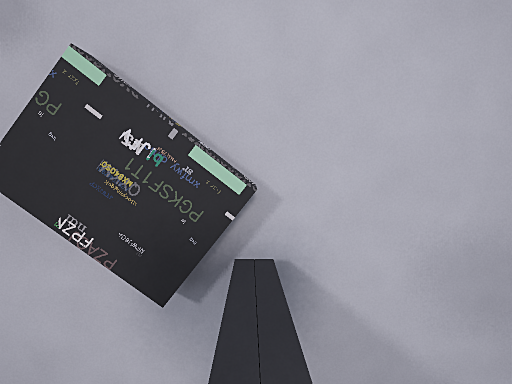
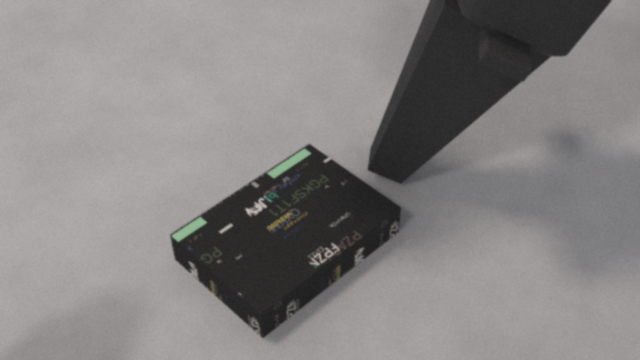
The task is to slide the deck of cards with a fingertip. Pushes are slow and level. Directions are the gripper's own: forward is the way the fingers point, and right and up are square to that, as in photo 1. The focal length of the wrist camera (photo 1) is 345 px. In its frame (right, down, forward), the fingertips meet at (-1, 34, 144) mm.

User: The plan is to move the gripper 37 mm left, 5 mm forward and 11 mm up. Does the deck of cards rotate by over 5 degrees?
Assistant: Yes

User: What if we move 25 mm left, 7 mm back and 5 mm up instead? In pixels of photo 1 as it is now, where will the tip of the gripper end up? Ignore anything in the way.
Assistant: (190, 276)
